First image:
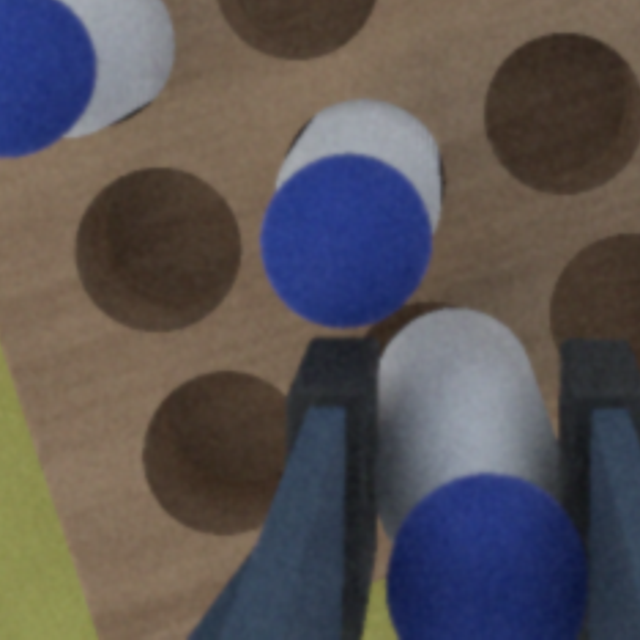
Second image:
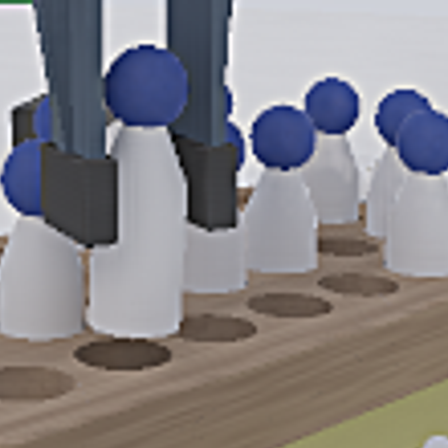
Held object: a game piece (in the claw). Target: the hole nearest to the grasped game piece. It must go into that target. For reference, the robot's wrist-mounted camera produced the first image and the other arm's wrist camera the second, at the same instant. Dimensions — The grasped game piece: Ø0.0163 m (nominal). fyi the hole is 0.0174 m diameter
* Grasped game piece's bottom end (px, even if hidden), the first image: [454, 386]
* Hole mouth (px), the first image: [429, 383]
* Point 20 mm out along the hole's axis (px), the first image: [429, 454]
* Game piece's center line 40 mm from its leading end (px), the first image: [484, 566]
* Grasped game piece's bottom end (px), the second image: [133, 326]
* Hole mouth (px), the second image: [123, 354]
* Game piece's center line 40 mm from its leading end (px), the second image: [145, 101]
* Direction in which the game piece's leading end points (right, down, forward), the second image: [-0.06, 0.96, 0.28]
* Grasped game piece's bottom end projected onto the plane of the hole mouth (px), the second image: [133, 350]
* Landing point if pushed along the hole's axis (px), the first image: [453, 372]
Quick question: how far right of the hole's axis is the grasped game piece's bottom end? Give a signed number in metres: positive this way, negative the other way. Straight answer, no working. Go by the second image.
0.0018
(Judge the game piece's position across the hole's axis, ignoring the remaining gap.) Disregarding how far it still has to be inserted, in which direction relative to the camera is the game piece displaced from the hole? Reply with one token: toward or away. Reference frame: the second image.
away
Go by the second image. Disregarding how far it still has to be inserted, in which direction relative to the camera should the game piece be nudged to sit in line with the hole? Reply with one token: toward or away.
toward
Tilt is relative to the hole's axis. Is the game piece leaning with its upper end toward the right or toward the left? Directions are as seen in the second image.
Its upper end is leaning toward the right.
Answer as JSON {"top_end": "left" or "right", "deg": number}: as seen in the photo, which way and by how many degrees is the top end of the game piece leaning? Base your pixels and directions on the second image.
{"top_end": "right", "deg": 2}
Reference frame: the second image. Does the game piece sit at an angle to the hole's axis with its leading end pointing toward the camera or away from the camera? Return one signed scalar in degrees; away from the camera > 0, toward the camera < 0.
-1
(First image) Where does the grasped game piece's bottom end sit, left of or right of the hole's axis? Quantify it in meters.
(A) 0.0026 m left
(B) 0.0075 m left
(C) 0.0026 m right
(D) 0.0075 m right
C
